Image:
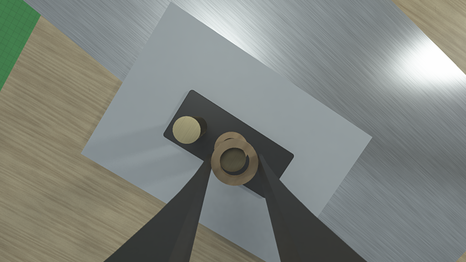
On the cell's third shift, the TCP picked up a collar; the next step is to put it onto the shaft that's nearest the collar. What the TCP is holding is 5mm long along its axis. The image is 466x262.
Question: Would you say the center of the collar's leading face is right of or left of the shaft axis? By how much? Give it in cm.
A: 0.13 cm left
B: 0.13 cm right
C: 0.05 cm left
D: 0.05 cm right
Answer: B
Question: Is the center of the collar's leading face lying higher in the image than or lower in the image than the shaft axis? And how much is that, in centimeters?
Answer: Lower, 0.06 cm
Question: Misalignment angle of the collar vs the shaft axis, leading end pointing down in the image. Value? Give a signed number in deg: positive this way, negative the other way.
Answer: 0.0
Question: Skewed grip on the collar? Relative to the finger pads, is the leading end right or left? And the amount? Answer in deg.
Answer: Hard to tell from this view: somewhere between 16.0 degrees left and 17.0 degrees right. A closer look or another angle would help.
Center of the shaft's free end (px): [232, 158]
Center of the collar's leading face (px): [234, 161]
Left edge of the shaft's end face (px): [218, 158]
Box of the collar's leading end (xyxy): [211, 138, 257, 183]
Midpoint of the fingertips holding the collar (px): [234, 160]
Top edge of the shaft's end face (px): [232, 145]
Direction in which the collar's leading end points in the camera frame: [0.01, -0.08, 1.00]
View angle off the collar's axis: 13.9 degrees
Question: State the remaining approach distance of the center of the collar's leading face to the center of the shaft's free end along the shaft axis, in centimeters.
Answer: Unclear from nearly end-on: about 0.00 to 1.10 cm. A look from the side would settle it.
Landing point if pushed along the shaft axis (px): [234, 159]
